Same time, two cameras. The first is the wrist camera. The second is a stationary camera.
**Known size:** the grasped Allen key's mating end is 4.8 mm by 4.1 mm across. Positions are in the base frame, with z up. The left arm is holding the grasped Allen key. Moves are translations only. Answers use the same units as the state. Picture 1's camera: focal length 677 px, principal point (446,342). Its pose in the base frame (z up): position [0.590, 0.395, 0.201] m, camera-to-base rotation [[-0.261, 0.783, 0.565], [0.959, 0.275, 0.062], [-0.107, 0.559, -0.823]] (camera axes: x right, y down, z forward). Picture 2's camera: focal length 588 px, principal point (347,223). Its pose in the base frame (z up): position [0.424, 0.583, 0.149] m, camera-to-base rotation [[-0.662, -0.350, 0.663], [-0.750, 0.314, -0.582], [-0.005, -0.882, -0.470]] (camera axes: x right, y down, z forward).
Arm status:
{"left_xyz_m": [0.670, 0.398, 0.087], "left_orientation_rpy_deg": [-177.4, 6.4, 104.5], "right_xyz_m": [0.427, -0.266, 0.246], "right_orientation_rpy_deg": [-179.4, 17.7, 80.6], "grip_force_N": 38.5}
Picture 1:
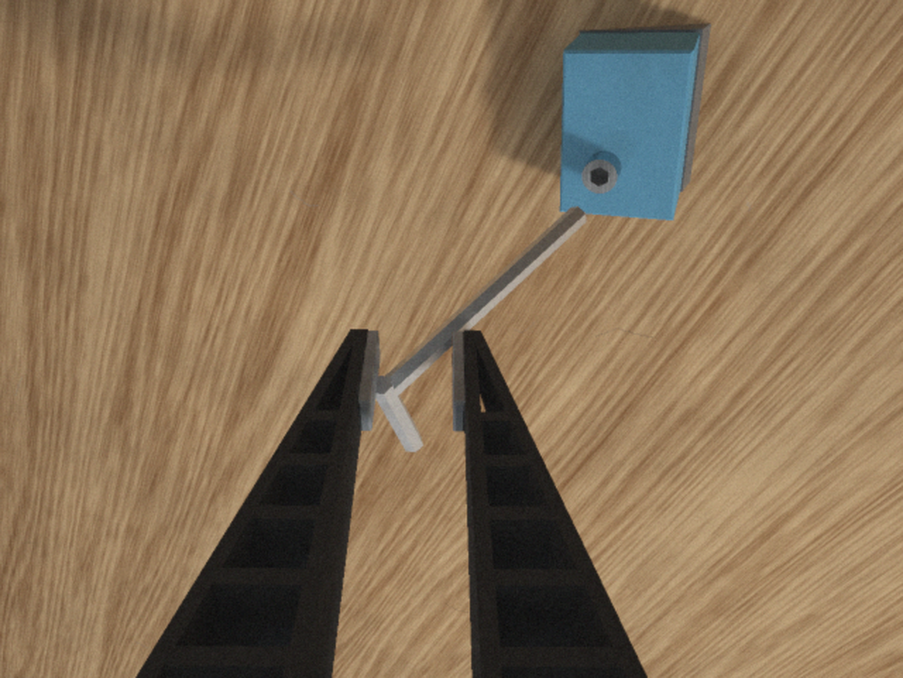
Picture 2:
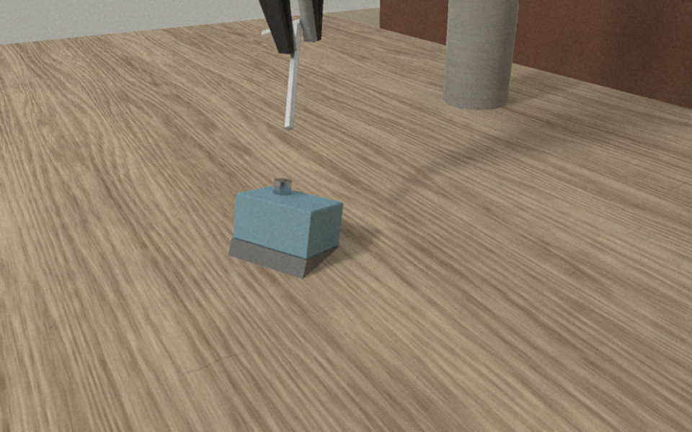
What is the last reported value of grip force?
38.5 N

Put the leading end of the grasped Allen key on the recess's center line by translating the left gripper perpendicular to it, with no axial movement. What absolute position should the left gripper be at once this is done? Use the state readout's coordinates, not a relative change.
[0.671, 0.398, 0.087]

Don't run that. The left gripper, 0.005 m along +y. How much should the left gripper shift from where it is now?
[0.000, 0.005, 0.000]
